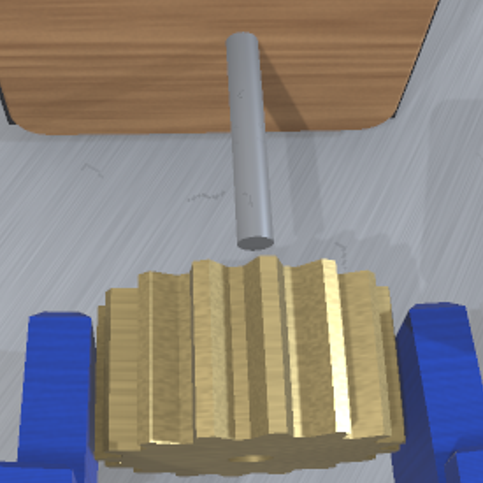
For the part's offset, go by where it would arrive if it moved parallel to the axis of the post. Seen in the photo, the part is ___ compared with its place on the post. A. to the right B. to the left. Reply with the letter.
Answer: B

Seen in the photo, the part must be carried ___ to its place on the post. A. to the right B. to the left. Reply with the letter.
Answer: A
